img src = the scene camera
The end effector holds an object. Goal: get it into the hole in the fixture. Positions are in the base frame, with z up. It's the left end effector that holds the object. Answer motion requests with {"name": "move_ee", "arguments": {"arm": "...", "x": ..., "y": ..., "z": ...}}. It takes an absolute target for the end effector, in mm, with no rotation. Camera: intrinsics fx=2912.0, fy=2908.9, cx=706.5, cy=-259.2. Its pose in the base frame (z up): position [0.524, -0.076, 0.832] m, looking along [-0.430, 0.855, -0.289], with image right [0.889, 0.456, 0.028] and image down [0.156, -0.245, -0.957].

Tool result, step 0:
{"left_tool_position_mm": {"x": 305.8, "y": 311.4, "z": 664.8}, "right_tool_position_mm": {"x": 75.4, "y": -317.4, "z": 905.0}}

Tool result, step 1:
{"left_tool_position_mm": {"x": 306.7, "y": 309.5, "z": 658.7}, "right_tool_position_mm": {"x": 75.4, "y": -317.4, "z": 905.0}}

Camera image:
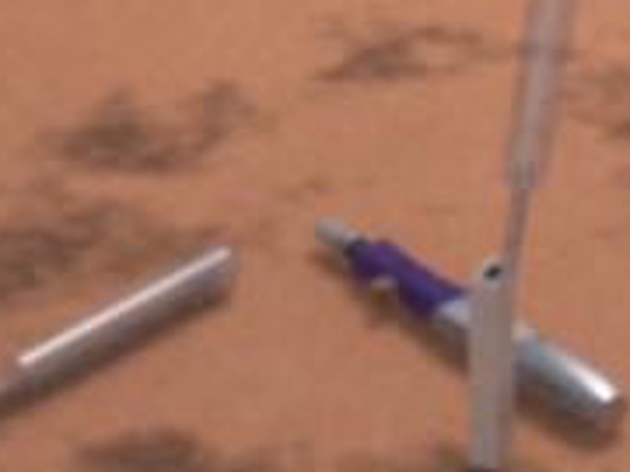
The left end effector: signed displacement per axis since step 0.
{"x": 0.9, "y": -1.9, "z": -6.1}

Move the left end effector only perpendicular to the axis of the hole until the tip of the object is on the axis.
{"name": "move_ee", "arguments": {"arm": "left", "x": 303.7, "y": 309.7, "z": 658.7}}

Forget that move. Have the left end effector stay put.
{"name": "move_ee", "arguments": {"arm": "left", "x": 306.7, "y": 309.5, "z": 658.7}}
